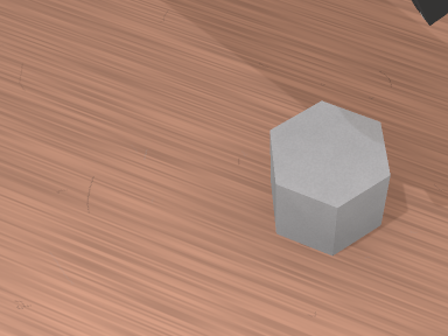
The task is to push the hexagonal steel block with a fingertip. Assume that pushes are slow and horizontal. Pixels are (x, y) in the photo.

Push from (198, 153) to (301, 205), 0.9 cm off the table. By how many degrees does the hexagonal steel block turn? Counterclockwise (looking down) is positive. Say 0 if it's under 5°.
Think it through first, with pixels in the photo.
In the photo, it goes mostly right.
The center of mass is at (327, 179). Projected to the push's height, it's at (326, 191).
The push's line passes below the center of mass.
Pushing right, below the center of mass, turns it counterclockwise.
Answer: 24
